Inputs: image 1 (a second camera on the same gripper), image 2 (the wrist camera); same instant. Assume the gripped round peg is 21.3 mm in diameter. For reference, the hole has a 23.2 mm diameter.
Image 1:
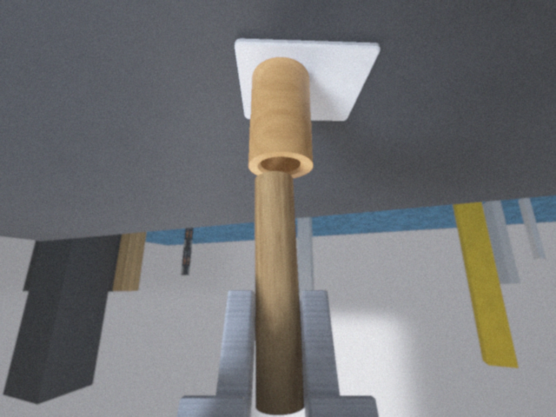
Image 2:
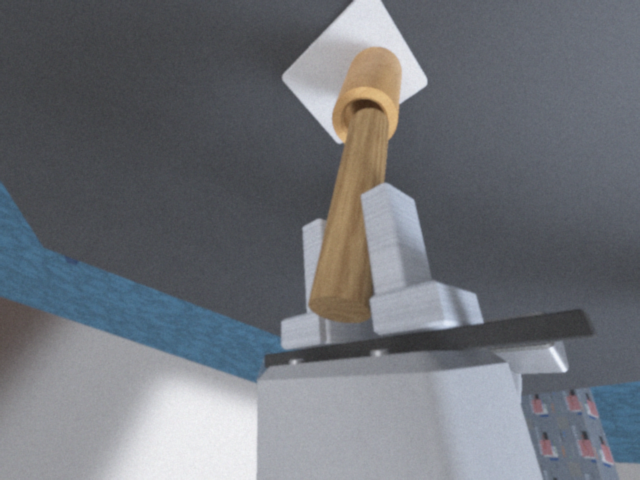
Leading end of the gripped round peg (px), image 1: (274, 180)
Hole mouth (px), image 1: (280, 167)
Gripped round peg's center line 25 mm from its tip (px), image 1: (275, 223)
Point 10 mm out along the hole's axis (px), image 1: (280, 183)
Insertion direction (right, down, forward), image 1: [0.00, -0.96, 0.27]
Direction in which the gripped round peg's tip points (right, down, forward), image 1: [-0.03, -0.94, 0.33]
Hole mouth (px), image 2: (363, 121)
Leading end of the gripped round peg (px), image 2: (369, 127)
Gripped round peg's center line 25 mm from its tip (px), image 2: (364, 156)
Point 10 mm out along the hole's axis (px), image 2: (361, 130)
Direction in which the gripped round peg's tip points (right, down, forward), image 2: [0.19, -0.80, 0.57]
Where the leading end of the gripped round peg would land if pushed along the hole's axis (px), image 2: (370, 119)
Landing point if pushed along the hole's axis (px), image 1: (274, 166)
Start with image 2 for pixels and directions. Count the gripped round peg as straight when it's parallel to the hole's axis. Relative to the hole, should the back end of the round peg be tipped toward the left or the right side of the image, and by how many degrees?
Toward the left side, 1.8 degrees
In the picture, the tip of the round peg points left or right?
left
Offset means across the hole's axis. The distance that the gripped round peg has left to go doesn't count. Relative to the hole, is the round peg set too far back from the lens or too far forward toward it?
Too far forward toward the lens, 1.9 mm.
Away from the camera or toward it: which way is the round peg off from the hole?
toward
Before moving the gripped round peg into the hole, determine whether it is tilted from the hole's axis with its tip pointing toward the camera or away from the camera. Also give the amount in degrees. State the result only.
3.7 deg toward
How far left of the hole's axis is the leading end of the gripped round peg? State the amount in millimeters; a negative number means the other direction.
-3.5
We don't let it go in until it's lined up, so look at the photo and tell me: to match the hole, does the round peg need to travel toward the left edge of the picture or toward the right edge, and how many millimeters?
Toward the left edge, 3.5 mm
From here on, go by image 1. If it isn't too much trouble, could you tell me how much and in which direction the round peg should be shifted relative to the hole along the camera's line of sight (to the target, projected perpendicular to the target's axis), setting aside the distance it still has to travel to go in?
1.5 mm away from the camera
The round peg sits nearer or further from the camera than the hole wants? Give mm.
Nearer, 1.5 mm.
